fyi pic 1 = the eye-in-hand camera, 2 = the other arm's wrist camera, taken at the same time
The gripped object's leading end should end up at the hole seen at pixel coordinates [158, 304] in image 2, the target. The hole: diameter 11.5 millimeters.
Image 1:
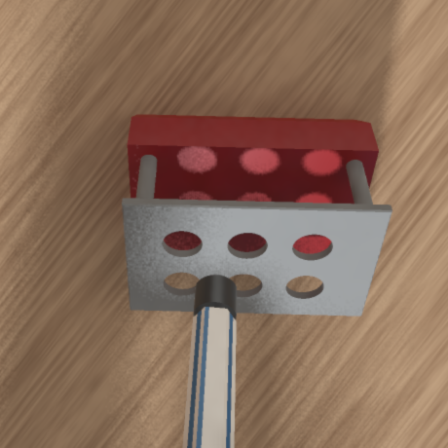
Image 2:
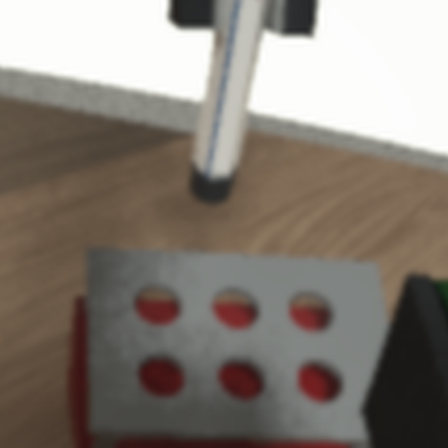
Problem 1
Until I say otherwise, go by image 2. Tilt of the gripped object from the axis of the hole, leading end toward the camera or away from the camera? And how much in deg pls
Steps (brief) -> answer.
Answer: Leading end at (209, 190)
50 mm back along its center line: (241, 19)
If it were straight, that would be at (254, 28)
The difference has a component of 5.8 px away from the camera
At about 3.43 px/mm, that's 5.8 / 3.43 = 1.7 mm
Its back end leans asin(1.7 / 50) = 2° that way, so its leading end points toward the camera
Answer: toward, 2°

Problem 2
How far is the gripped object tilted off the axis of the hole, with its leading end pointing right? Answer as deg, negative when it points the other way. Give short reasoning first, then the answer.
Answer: Leading end at (209, 190)
50 mm back along its center line: (241, 19)
If it were straight, that would be at (254, 28)
The difference has a component of 15.6 px left
At about 5.25 px/mm, that's 15.6 / 5.25 = 3.0 mm
Its back end leans asin(3.0 / 50) = 3° that way, so its leading end points right
Answer: 3

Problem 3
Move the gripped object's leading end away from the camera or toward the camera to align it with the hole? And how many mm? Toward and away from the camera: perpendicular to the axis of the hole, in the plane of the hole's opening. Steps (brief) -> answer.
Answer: Image 2: leading end at (209, 190), hole at (158, 304)
Image 1: leading end at (216, 285), hole at (182, 244)
Let g be the gap along the axis, d the offset away from image 2's camera, and s the offset to the right in image 2
s ≈ 4.4 mm
In image 2 it looks 27.7 mm out along the axis: 0.56 g + 0.83 d - 0.01 s = 27.7
In image 1 it looks 9.3 mm out along the axis: 0.77 g - 0.61 d + 0.16 s = 9.3
Solving: g = 24.5 mm, d = 16.9 mm
Answer: toward, 16.9 mm
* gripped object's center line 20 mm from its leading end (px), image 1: (212, 359)
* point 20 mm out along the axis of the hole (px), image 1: (179, 304)
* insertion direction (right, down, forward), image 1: [0.02, -0.61, 0.79]
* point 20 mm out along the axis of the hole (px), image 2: (171, 255)
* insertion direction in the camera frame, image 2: [-0.03, 0.48, 0.88]
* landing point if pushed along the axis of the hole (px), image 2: (191, 253)
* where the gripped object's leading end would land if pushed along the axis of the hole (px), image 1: (215, 209)
